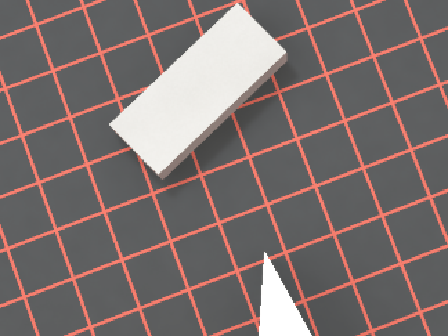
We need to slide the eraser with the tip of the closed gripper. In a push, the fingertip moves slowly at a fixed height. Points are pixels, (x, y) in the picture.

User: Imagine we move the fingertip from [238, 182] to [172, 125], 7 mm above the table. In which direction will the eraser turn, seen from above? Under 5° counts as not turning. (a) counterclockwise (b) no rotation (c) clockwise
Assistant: c
